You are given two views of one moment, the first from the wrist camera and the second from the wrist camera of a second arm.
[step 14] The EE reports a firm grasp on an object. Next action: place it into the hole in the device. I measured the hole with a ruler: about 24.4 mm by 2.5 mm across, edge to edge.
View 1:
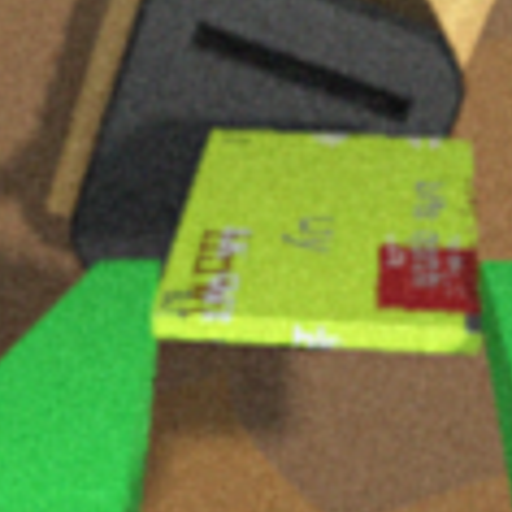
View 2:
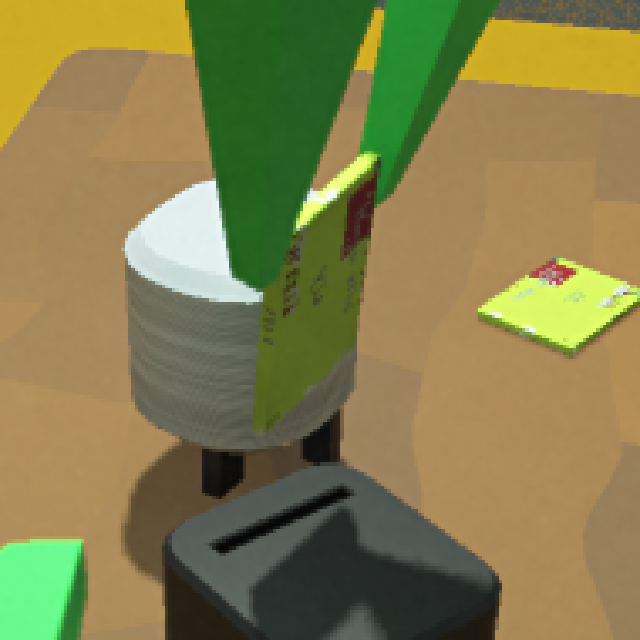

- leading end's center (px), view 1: (340, 145)
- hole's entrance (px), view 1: (302, 73)
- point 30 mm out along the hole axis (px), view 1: (307, 165)
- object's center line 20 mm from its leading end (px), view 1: (325, 252)
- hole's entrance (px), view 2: (283, 518)
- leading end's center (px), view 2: (304, 388)
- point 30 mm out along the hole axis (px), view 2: (287, 342)
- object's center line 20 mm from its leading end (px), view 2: (317, 272)
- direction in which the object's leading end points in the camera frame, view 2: [-0.10, 0.65, 0.75]
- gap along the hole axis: 21 mm
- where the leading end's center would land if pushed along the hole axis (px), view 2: (301, 509)
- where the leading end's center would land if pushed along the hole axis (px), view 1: (332, 83)
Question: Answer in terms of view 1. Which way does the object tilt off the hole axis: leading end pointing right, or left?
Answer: right
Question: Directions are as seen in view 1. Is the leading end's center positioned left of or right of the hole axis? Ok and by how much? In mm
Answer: 3 mm right
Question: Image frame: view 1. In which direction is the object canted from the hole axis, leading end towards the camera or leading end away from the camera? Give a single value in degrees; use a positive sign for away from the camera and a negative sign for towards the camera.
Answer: -7
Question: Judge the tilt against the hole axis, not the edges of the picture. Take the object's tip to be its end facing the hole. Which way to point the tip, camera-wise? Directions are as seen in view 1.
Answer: Away from the camera.
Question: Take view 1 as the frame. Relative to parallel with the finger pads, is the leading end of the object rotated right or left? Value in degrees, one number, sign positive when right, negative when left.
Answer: 6
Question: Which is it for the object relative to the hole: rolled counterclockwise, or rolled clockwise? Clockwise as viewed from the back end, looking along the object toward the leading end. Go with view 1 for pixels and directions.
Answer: counterclockwise
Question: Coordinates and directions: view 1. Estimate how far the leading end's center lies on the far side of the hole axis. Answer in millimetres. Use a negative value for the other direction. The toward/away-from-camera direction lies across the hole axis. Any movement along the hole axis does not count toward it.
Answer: 1
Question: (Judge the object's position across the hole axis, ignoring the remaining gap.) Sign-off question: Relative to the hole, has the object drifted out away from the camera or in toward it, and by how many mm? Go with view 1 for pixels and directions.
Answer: Out away from the camera, 1 mm
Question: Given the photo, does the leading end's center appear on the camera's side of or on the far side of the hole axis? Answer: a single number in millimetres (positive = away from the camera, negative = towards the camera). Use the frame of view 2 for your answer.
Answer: 2
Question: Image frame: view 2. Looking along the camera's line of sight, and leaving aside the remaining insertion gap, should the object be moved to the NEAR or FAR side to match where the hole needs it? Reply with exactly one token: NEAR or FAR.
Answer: NEAR
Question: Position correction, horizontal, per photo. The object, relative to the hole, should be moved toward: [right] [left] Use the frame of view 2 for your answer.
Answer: Left
